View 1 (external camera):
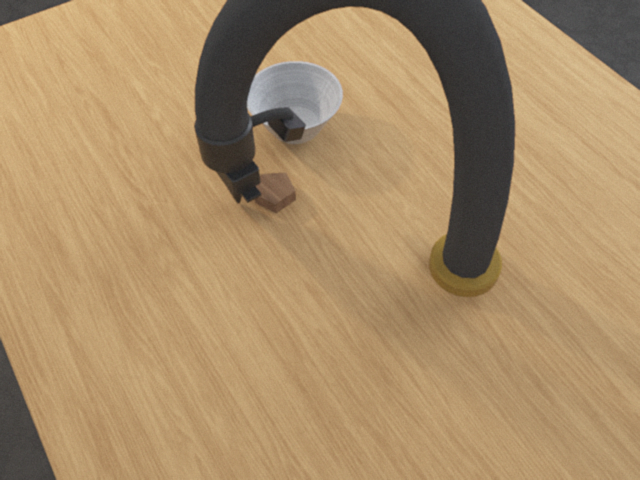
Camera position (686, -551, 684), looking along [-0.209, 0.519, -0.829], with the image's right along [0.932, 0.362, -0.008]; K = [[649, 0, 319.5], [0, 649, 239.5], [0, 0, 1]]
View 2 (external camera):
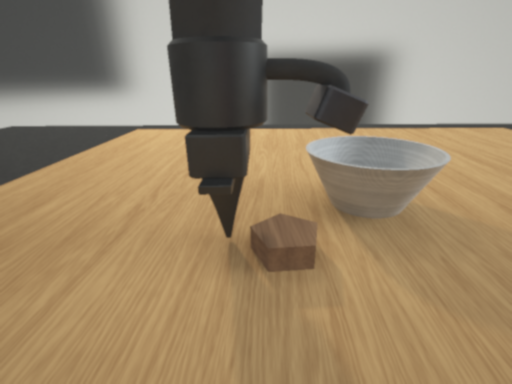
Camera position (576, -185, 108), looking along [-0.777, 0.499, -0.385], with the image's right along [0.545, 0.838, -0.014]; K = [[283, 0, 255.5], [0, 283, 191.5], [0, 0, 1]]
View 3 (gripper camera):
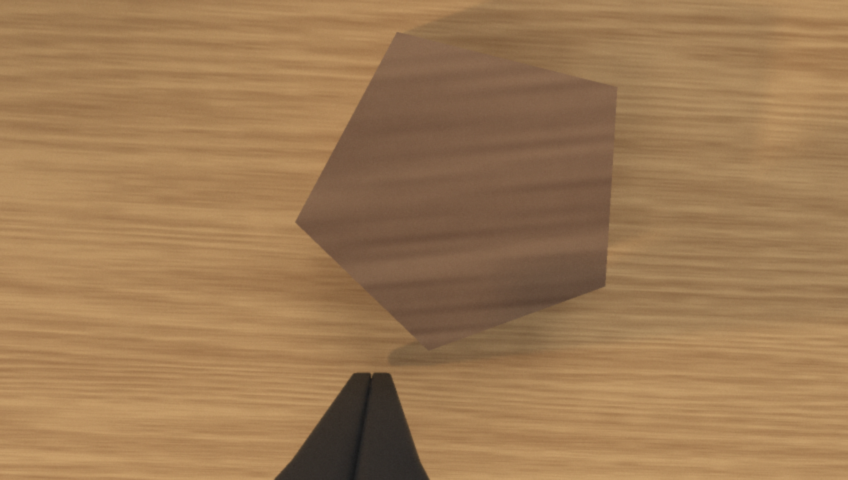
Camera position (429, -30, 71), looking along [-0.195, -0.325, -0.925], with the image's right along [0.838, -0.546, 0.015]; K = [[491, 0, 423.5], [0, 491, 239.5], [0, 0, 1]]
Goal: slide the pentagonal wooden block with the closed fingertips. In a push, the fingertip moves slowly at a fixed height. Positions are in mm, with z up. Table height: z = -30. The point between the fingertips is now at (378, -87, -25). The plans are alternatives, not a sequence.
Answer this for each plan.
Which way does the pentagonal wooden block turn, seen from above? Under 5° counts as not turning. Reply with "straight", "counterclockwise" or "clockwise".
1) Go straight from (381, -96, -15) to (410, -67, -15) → straight
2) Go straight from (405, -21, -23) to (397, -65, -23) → counterclockwise
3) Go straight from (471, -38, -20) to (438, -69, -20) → clockwise
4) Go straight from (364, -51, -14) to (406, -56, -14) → straight
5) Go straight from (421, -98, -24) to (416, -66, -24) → clockwise
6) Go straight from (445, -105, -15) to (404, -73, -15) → clockwise
